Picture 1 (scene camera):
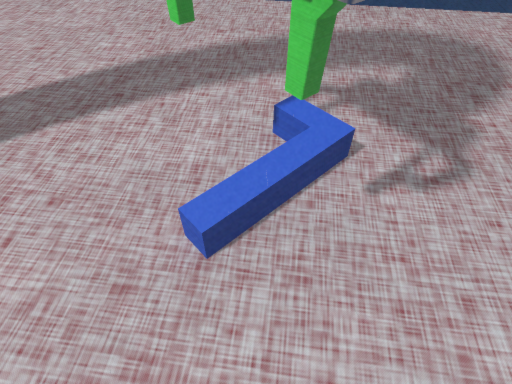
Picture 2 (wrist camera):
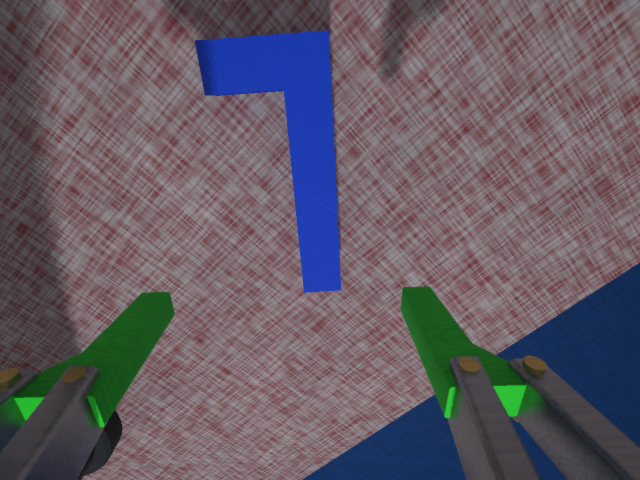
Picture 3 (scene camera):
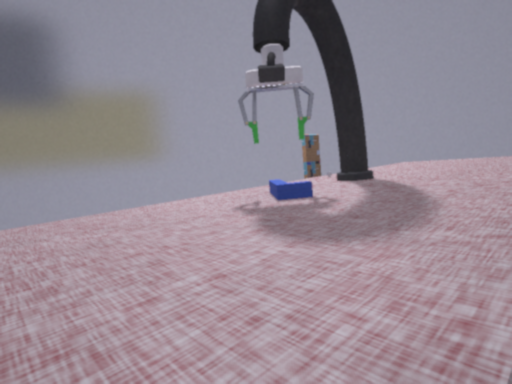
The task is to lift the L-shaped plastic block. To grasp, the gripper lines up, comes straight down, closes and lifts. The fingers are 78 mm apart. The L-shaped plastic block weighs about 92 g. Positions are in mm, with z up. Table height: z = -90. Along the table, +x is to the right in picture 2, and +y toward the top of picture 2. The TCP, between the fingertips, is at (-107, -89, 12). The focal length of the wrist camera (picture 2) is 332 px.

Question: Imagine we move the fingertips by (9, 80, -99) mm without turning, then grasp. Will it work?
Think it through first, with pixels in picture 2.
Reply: Open fingertips: (236, 65) and (386, 63)
Their height above the table: 3 mm
Way in: a finger hits the L-shaped plastic block at (204, 50).
Answer: No

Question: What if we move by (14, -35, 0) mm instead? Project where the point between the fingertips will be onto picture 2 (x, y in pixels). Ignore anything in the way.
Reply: (326, 378)

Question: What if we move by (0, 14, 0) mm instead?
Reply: (285, 265)

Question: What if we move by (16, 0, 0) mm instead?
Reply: (335, 301)

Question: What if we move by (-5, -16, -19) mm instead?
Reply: (280, 309)

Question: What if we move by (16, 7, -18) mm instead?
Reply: (330, 259)

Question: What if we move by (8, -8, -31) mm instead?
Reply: (311, 276)

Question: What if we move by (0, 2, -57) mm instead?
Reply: (295, 234)

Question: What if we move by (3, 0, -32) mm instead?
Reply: (300, 259)
